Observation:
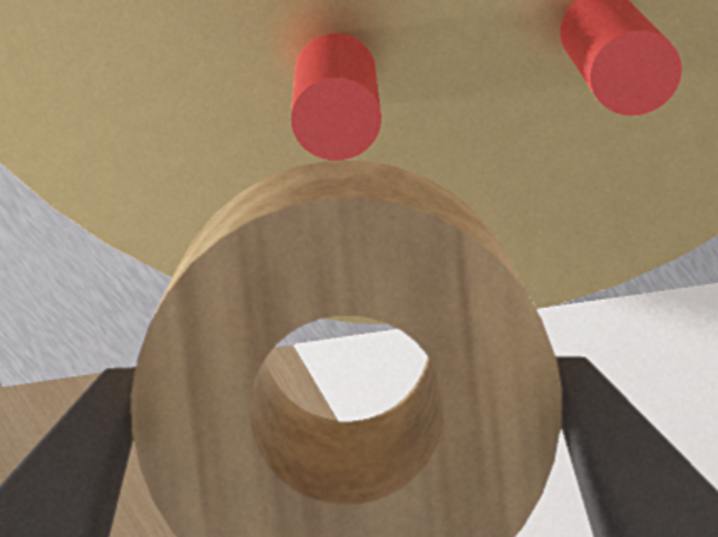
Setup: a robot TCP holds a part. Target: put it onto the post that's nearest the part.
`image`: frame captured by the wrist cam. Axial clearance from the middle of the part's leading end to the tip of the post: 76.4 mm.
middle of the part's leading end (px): (345, 340)
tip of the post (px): (336, 119)
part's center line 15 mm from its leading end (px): (346, 397)
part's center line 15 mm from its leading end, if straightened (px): (348, 427)
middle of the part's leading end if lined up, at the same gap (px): (339, 374)
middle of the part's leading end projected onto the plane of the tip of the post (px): (340, 96)

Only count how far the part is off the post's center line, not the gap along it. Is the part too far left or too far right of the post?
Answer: right

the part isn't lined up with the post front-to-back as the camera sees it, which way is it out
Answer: forward, toward the camera

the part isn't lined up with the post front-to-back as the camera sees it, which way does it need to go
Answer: back, away from the camera

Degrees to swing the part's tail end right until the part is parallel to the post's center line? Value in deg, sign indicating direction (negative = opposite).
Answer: 0

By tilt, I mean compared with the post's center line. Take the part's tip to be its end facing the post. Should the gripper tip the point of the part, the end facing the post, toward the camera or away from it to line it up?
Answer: Toward the camera
